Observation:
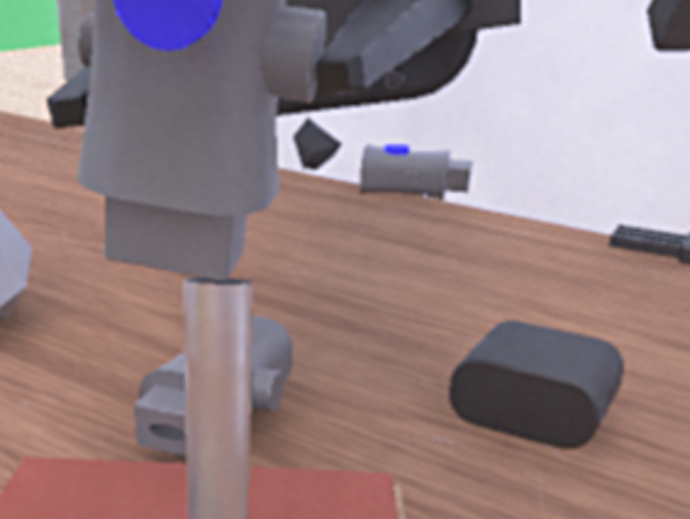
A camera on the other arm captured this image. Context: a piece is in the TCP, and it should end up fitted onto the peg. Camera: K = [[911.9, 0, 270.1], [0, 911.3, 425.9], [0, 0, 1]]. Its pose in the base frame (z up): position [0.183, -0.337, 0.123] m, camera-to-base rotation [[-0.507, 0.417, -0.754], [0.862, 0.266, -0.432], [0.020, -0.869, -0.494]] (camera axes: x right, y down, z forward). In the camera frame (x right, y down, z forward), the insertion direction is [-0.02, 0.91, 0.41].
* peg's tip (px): (218, 280)
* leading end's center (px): (175, 256)
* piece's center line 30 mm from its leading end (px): (188, 41)
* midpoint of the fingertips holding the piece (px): (196, 95)
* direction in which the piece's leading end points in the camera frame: [-0.11, 0.84, 0.53]
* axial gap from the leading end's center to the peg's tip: 4 mm
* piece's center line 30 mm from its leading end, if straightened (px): (171, 36)
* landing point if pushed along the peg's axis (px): (176, 279)
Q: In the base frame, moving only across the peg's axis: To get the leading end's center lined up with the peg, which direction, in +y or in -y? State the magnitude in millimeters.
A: +y, 6 mm
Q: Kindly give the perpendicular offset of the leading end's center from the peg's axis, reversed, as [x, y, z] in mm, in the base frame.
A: [-3.0, 5.6, 0.0]
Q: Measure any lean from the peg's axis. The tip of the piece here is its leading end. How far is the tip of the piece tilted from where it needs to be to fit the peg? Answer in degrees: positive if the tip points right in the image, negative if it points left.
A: -4.4°
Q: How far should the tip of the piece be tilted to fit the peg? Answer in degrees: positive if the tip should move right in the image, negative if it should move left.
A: +4.4°
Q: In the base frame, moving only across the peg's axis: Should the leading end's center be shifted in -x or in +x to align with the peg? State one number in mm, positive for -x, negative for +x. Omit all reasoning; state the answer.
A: 3
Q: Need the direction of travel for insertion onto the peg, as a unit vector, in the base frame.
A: [0.08, 0.04, -1.00]
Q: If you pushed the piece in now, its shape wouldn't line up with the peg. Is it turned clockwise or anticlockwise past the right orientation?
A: It's turned clockwise past it.
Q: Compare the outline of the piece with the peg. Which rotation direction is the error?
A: Clockwise
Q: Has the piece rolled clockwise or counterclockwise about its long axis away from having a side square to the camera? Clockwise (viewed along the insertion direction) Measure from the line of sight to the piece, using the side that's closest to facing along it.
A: clockwise
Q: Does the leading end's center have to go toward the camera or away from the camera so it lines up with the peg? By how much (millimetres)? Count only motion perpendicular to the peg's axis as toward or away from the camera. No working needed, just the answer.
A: toward, 1 mm
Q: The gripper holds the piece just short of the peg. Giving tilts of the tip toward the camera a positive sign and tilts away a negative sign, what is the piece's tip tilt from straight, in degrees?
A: -8.4°
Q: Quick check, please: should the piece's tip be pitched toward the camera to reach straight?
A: Yes
